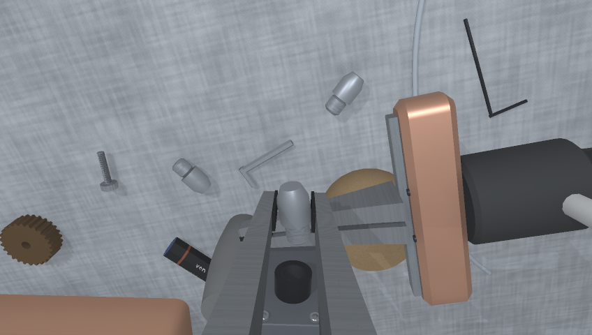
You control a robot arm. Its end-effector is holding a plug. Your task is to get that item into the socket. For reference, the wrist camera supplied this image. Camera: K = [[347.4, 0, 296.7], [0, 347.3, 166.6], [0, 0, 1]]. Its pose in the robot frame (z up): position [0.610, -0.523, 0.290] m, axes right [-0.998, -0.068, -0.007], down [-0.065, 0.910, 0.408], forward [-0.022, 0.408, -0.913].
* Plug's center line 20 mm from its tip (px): (294, 210)
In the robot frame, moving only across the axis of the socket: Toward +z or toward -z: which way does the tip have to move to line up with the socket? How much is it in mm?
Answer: -z, 14 mm
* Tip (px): (299, 239)
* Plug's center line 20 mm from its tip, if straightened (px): (300, 210)
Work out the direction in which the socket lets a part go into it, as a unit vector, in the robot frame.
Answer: [-0.04, 1.00, 0.00]
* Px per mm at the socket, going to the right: 1.5
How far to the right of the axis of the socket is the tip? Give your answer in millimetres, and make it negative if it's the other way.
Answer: 3
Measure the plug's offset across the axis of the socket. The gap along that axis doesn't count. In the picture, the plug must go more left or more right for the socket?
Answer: More left
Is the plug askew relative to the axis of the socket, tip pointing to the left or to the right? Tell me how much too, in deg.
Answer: Right, 9°
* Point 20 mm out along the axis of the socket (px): (294, 247)
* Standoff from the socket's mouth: 36 mm
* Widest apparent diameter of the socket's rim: 21 px
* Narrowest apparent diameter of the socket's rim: 15 px
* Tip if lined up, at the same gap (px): (294, 226)
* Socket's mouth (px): (293, 272)
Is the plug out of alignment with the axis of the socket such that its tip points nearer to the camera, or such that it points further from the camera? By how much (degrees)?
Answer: 0°
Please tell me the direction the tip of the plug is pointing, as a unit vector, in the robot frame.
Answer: [-0.20, 0.98, -0.01]
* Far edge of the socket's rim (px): (293, 265)
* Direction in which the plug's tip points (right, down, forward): [0.13, 0.90, 0.41]
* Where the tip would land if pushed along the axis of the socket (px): (297, 287)
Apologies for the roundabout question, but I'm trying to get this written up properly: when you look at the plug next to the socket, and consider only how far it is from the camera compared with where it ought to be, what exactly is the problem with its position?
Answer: It's too close to the camera
